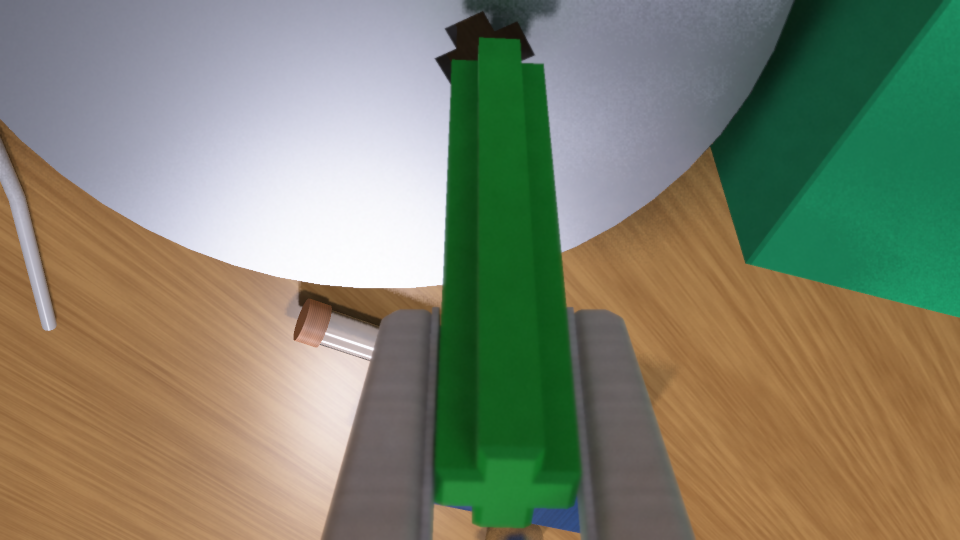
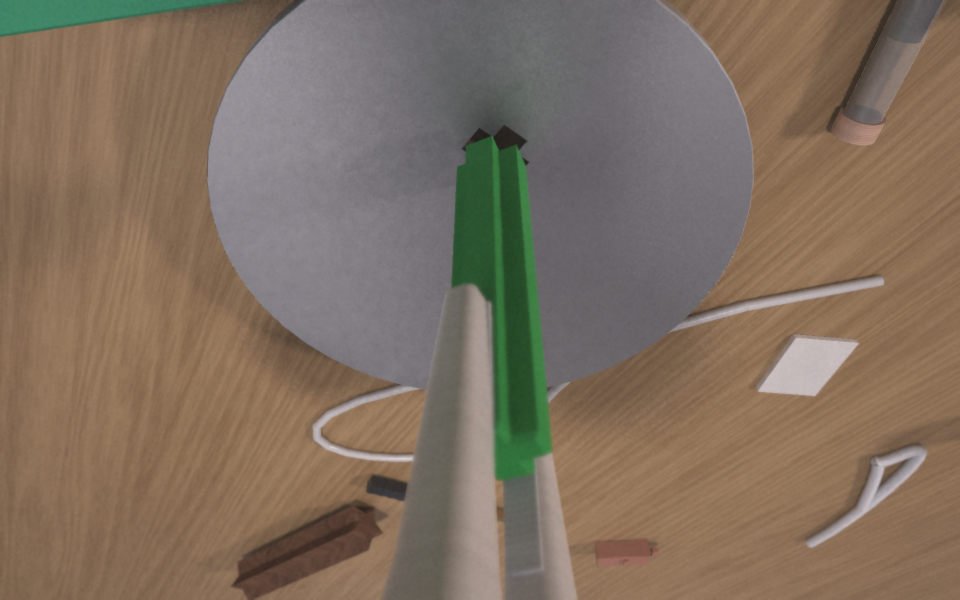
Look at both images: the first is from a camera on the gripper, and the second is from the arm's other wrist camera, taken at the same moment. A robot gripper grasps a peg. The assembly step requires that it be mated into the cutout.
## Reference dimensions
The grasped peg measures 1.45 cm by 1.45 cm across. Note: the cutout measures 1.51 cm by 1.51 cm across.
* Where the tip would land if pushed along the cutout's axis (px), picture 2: [491, 150]
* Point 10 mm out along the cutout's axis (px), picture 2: [496, 179]
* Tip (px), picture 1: [496, 75]
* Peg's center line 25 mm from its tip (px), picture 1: [498, 174]
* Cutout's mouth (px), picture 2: [495, 155]

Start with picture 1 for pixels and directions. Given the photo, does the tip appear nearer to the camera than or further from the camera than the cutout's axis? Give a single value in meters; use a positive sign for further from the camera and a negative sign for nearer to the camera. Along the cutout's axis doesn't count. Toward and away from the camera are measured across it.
0.000
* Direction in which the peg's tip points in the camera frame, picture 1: [0.00, -0.71, 0.71]
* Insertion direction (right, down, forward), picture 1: [0.00, -0.71, 0.71]

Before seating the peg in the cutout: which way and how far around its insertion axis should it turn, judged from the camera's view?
counterclockwise 30°

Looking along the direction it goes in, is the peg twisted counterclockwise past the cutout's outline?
No.
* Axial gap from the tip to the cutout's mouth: 0.006 m
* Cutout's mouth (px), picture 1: [484, 56]

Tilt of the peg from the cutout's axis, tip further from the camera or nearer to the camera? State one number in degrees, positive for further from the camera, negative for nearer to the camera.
0
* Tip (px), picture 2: [491, 164]
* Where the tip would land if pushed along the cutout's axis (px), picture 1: [496, 54]

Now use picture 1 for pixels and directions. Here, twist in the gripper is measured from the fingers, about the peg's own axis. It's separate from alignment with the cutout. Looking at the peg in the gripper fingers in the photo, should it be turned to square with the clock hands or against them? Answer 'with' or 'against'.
against

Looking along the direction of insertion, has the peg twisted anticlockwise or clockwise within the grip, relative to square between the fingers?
clockwise
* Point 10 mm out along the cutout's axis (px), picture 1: [485, 90]
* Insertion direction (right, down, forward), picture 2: [0.00, -0.71, 0.71]
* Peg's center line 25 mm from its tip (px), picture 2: [493, 233]

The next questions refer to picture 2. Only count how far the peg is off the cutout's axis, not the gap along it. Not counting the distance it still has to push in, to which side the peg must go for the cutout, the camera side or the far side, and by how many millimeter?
To the far side, 2 mm.

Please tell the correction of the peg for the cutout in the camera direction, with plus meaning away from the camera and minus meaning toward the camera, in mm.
+2 mm
